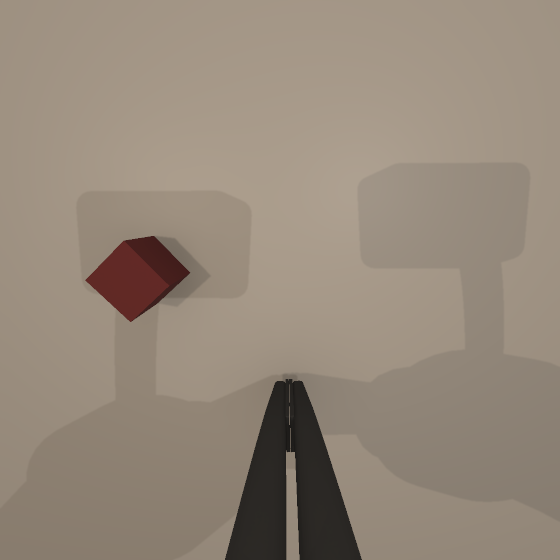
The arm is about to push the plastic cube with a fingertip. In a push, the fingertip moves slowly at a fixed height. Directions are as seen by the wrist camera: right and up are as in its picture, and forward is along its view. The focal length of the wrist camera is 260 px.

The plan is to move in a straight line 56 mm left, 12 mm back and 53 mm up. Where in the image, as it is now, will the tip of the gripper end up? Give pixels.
(164, 286)

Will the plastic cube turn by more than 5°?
No
